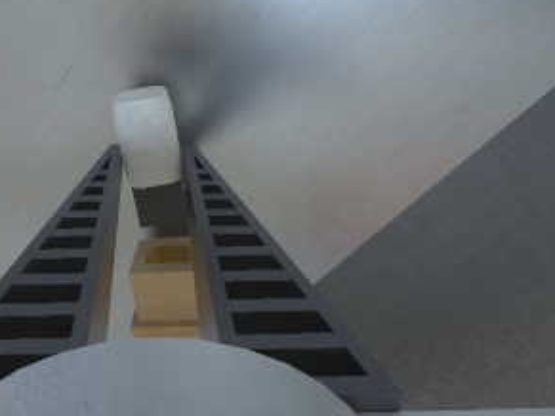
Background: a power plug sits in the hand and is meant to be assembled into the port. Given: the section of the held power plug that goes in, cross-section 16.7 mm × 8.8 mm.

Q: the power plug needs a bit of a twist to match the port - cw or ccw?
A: cw
